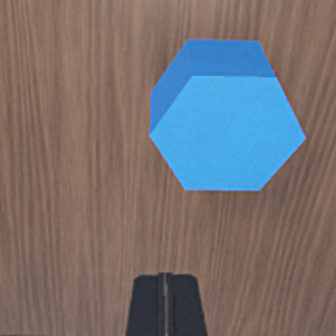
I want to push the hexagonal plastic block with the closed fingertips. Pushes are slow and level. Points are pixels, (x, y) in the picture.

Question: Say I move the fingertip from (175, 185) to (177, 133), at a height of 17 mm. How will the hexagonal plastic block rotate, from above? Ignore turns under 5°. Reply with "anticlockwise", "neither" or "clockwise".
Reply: clockwise

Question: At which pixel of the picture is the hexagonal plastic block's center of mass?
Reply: (222, 113)
